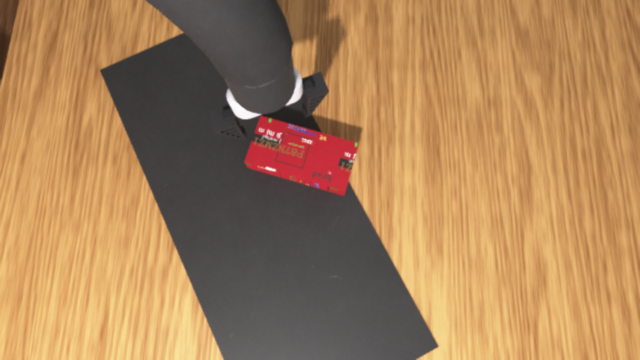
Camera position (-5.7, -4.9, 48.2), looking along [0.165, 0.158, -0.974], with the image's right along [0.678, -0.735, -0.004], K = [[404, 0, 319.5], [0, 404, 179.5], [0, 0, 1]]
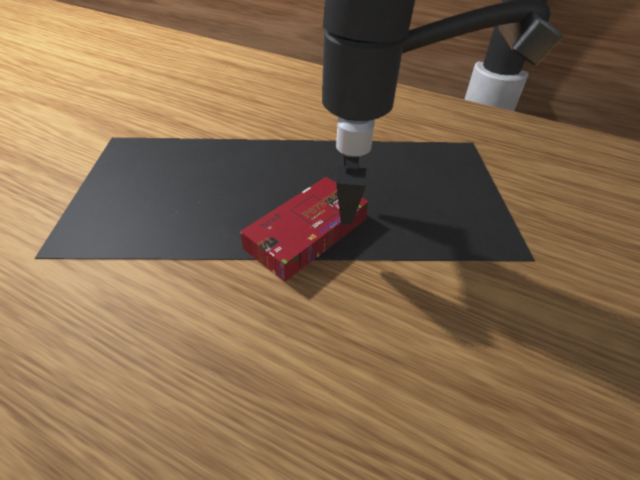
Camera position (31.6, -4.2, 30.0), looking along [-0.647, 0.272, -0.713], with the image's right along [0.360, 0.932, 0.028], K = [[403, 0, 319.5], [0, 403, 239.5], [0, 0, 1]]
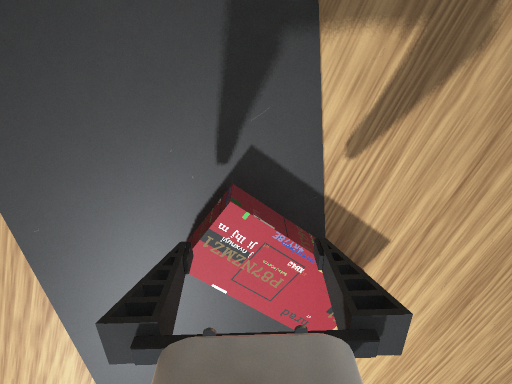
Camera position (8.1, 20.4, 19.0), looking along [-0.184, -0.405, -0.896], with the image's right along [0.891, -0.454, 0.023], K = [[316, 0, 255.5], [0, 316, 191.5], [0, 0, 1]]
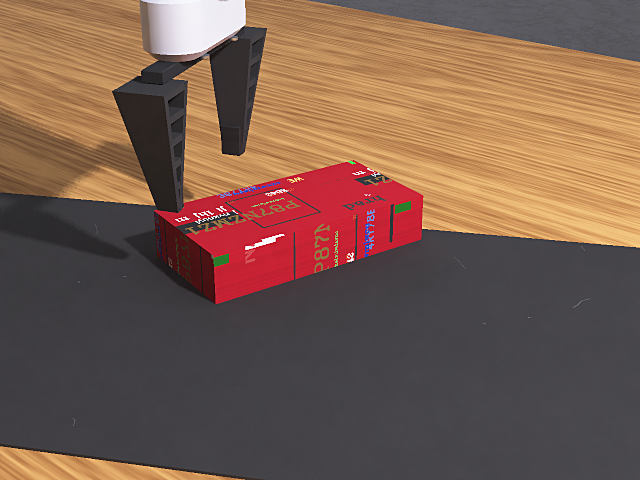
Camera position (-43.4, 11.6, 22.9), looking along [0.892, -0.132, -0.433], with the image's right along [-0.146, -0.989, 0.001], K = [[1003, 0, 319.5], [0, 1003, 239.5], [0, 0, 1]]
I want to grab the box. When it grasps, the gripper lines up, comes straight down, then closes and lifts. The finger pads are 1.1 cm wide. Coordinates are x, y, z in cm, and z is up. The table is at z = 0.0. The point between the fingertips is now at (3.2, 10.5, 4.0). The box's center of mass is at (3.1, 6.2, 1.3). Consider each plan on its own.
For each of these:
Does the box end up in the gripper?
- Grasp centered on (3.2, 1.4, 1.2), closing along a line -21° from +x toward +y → No
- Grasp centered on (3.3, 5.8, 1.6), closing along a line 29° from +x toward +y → Yes
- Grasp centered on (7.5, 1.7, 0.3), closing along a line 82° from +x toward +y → No
